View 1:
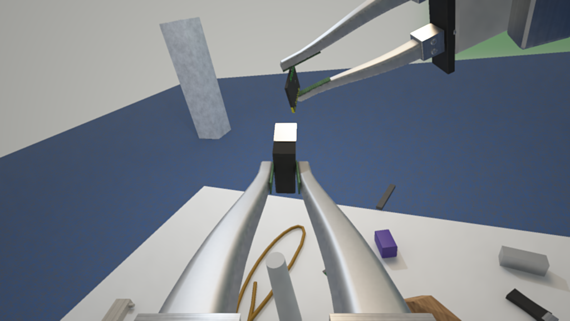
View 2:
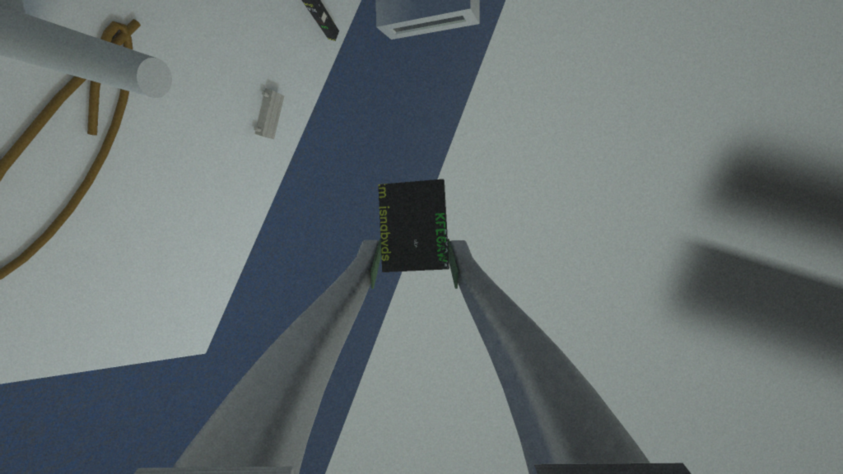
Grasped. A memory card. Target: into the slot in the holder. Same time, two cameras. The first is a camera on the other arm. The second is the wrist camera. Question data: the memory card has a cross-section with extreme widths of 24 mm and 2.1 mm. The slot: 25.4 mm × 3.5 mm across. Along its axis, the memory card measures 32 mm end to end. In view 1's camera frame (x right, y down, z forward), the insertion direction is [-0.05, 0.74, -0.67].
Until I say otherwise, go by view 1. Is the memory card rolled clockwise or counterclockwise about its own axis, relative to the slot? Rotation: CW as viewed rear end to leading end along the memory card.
clockwise
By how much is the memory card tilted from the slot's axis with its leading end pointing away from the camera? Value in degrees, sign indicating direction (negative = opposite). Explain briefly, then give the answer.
Leading end at (289,101)
30 mm back along its center line: (295,76)
If it were straight, that would be at (291,79)
The difference has a component of 3.6 px towards the camera
At about 1.1 px/mm, that's 3.6 / 1.1 = 3.3 mm
Its rear end leans asin(3.3 / 30) = 6° that way, so its leading end points away from the camera
=> 6
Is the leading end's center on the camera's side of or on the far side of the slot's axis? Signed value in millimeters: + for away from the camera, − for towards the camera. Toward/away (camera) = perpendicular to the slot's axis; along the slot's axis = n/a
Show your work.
View 1: leading end at (289,101), slot at (286,145)
View 2: leading end at (411,182), slot at (427,25)
Let g be the gap along the axis, d the offset away from view 1's camera, and s the offset to the right in view 1
s ≈ 0.5 mm
In view 1 it looks 32.8 mm out along the axis: 0.7 g - 0.71 d = 32.8
In view 2 it looks 49.5 mm out along the axis: 0.92 g + 0.17 d - 0.36 s = 49.5
Solving: g = 52.9 mm, d = 6.0 mm
=> 6.0
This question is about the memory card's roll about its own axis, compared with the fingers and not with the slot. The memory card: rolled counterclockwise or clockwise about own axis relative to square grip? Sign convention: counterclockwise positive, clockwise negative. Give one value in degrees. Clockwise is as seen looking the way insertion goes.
11
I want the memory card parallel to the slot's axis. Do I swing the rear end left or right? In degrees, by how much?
left, 7 degrees
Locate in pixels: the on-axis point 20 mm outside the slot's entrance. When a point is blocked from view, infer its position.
(287,123)
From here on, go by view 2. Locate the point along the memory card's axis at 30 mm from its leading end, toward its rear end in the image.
(415,265)
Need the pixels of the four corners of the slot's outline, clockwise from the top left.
(391,29), (461,16), (464,21), (396,33)
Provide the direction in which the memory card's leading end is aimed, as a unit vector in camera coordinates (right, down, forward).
[-0.05, -1.00, 0.06]
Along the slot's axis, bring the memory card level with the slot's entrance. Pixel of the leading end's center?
(410,28)
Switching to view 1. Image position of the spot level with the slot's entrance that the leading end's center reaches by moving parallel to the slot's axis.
(287,152)
